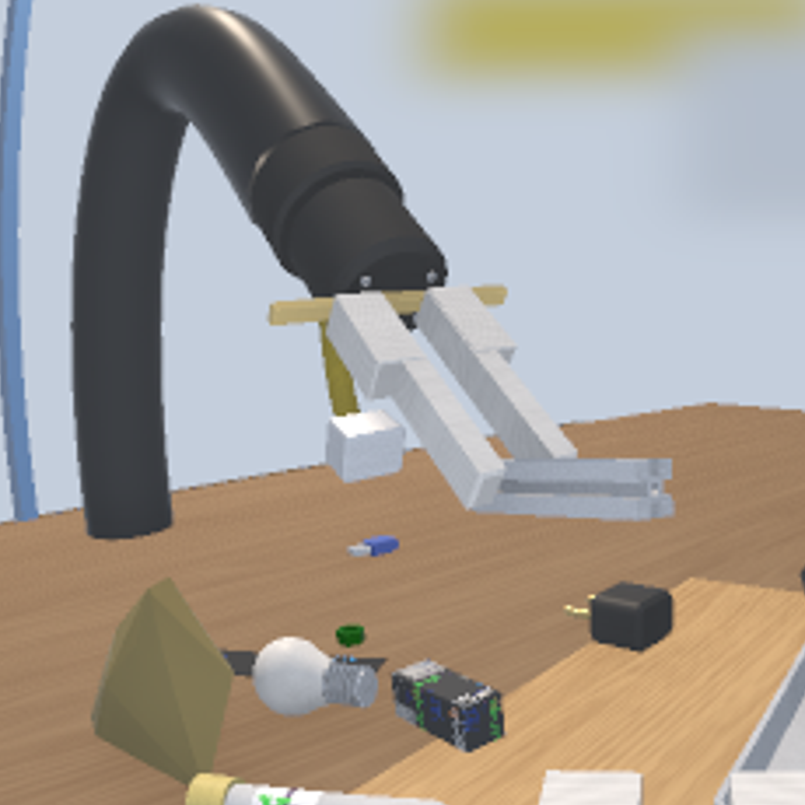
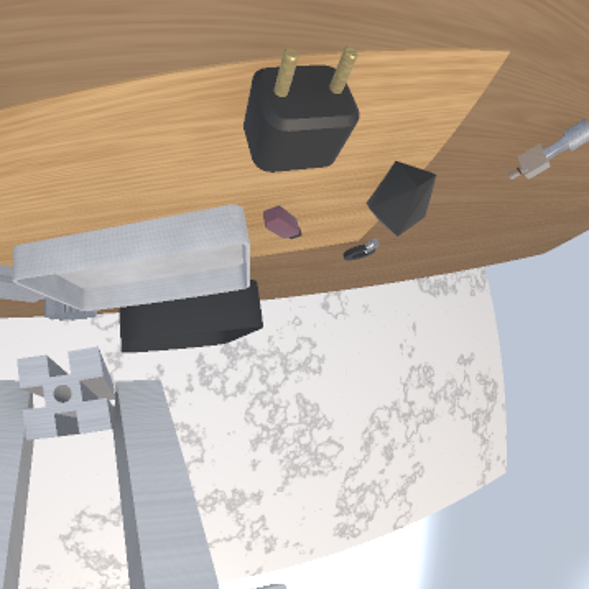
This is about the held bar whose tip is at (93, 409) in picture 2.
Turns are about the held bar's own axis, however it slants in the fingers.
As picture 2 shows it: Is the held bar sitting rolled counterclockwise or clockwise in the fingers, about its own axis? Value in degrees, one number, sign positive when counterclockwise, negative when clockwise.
8
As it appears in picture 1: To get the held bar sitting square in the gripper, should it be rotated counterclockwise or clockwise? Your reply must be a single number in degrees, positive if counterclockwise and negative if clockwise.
8
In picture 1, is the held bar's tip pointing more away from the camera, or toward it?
toward
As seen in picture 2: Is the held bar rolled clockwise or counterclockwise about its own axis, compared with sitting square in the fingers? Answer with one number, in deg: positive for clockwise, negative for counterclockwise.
-8
